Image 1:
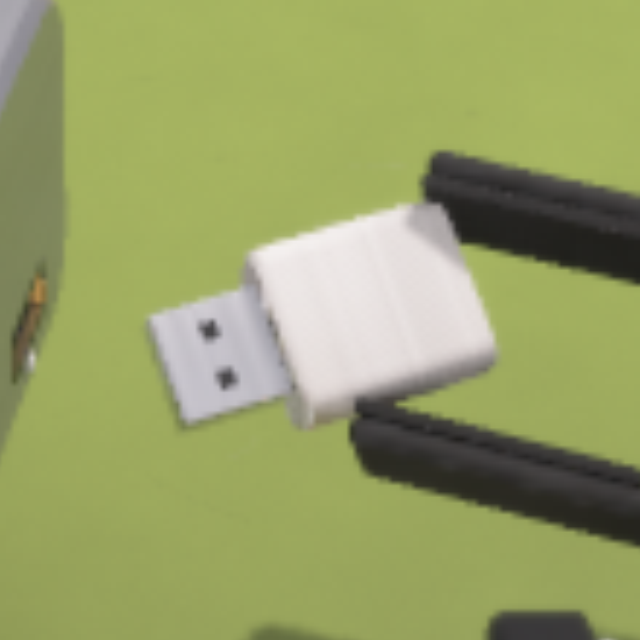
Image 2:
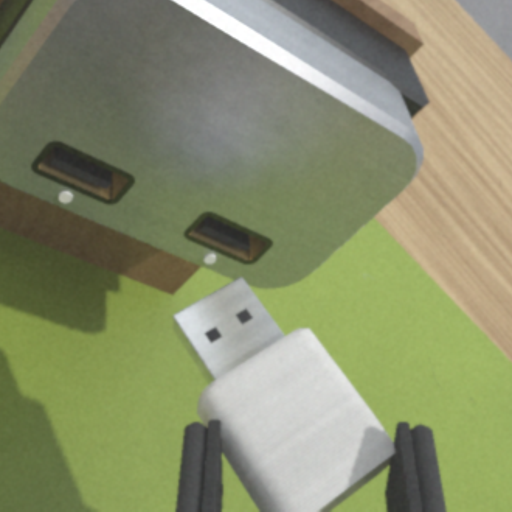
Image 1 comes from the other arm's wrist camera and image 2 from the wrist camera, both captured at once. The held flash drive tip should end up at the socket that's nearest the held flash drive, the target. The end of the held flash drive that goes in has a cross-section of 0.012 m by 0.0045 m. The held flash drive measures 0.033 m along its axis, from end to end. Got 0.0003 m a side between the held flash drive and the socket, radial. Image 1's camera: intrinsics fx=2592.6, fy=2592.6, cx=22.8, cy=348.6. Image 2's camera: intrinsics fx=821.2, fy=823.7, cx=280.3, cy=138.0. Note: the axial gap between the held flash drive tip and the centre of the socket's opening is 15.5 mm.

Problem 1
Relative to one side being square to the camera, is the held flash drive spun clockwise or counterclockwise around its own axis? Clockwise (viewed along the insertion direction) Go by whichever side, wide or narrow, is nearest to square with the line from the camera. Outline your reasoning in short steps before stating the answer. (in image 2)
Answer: Across its tip, its midline runs from [171, 322] to [240, 282]
Square to the camera, that would run from [173, 326] to [240, 278]
So it's rolled about 17° clockwise
Answer: clockwise
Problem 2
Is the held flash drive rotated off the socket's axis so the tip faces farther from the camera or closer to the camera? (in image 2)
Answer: closer
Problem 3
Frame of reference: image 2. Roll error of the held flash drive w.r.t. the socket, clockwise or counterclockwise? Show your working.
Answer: Across its tip, its midline runs from [171, 322] to [240, 282]
Matched to the socket, that would run from [179, 306] to [232, 297]
So it's rolled about 38° counterclockwise
Answer: counterclockwise
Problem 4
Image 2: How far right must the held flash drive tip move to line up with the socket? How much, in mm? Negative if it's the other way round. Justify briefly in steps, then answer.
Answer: Tip at [206, 302], socket at [229, 239]
Gap along the axis ≈ 15.5 mm
Pushed straight in, it lands at [200, 226]
Its miss has a component of 27.3 px left
Scale that way ≈ 6.12 px/mm
Offset = 27.3 / 6.12 = 4.5 mm
Answer: 4.5
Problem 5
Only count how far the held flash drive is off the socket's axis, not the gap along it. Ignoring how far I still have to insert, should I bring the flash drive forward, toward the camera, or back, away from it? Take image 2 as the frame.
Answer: I should bring it back.
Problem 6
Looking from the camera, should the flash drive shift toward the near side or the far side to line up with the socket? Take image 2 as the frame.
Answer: Far side
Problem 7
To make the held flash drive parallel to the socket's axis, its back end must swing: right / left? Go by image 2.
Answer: left
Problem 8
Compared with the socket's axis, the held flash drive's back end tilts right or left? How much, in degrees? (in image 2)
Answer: right, 27 degrees
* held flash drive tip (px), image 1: [162, 376]
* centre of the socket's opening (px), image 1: [28, 322]
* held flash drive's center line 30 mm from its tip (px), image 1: [433, 294]
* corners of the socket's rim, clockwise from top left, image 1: [41, 267], [42, 306], [14, 378], [13, 339]
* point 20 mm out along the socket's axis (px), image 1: [216, 346]
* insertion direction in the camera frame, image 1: [-0.97, -0.13, 0.20]
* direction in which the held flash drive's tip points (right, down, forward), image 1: [-0.95, 0.28, -0.15]
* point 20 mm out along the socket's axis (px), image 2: [241, 338]
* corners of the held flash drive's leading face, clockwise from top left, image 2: [171, 315], [241, 275], [239, 289], [171, 328]
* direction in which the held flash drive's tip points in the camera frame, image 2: [-0.58, -0.68, 0.45]
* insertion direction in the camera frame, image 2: [-0.14, -0.64, 0.76]
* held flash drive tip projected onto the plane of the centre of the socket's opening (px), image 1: [15, 356]
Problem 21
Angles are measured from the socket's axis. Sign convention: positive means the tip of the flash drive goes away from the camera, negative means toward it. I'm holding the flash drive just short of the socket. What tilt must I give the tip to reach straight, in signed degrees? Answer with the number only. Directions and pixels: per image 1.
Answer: 21
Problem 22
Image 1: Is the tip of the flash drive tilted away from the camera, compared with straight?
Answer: No
